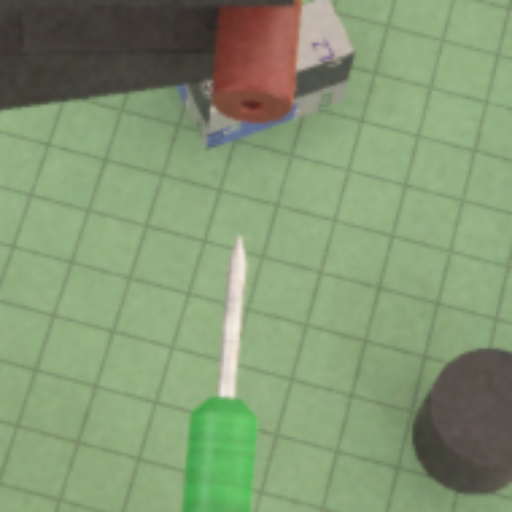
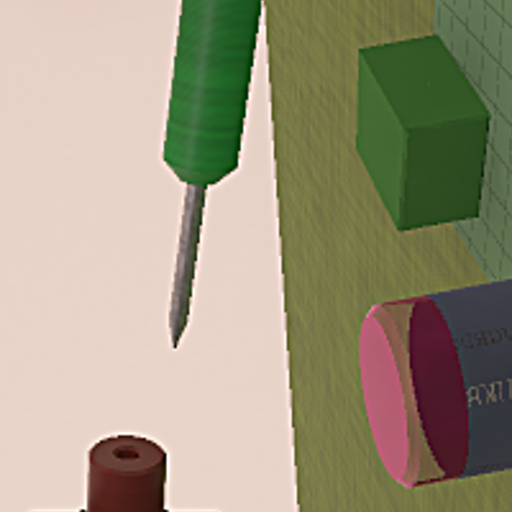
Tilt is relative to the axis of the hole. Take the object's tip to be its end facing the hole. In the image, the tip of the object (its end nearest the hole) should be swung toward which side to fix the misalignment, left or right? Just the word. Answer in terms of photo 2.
right
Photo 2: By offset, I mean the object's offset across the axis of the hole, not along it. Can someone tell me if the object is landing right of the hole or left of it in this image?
It's landing right of it.
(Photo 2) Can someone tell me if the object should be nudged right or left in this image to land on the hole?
It should be nudged left.
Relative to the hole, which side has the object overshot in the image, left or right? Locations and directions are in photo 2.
Right
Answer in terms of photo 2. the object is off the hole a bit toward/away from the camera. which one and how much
away, 0.8 mm
